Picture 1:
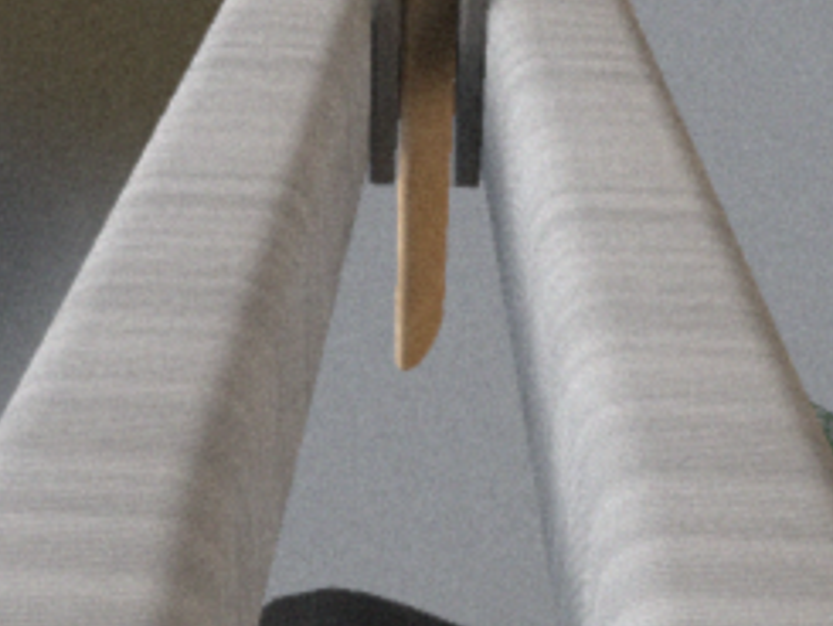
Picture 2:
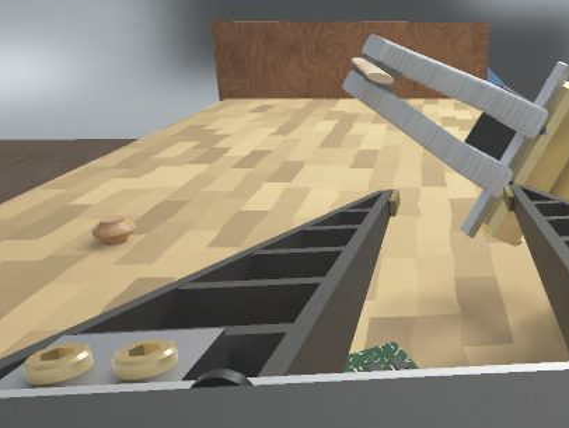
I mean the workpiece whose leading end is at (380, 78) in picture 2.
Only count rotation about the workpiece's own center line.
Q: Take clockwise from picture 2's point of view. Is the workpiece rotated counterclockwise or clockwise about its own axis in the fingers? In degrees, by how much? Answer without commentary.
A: 19 deg counterclockwise
